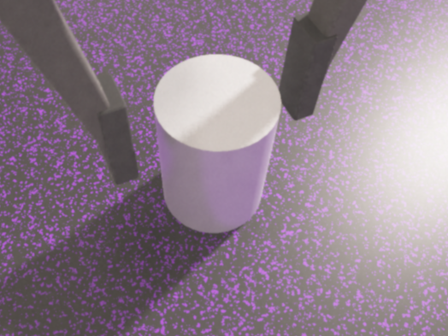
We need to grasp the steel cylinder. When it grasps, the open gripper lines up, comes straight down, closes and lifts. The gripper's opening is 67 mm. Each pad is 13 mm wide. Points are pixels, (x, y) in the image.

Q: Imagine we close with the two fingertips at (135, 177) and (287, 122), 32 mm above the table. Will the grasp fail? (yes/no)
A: no
